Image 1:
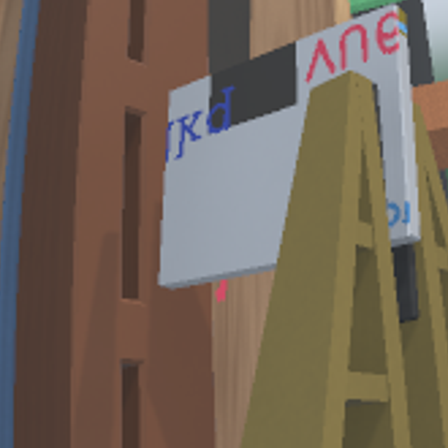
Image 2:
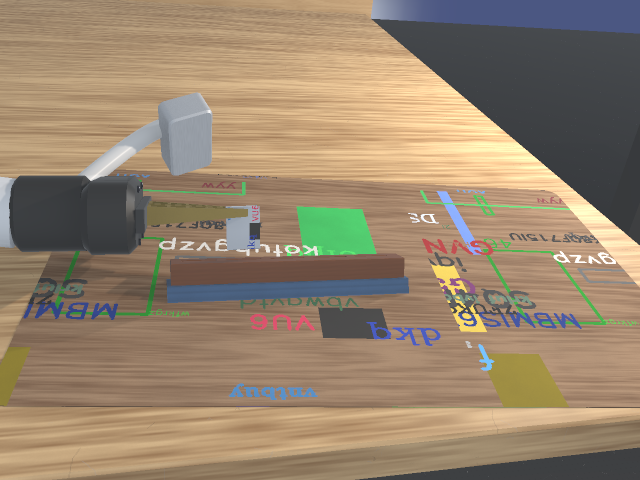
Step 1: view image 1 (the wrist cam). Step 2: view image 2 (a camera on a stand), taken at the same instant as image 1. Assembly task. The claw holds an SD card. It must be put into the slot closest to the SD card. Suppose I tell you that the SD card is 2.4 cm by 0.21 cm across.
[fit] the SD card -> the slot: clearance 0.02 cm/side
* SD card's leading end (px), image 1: (169, 187)
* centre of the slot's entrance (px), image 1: (133, 202)
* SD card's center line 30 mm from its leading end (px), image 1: (390, 120)
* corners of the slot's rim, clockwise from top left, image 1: (128, 110), (143, 115), (141, 299), (124, 297)
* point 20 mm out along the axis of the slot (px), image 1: (240, 153)
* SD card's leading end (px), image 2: (243, 249)
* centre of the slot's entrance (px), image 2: (243, 259)
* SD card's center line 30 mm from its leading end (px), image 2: (242, 208)
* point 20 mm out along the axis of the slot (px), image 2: (243, 231)
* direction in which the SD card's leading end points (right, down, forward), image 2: [-0.01, 0.96, 0.28]
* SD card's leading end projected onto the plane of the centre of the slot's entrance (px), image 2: (243, 259)
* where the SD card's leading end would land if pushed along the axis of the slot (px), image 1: (133, 203)
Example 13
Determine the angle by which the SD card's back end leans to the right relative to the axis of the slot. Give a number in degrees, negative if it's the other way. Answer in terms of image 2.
-1
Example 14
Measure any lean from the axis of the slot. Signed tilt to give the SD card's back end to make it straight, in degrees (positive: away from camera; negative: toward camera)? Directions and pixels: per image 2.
+7°
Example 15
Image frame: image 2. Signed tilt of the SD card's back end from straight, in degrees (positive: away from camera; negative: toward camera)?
-7°
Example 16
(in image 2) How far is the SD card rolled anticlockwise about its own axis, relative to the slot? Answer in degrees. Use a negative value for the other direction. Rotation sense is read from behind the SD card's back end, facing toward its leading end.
-2
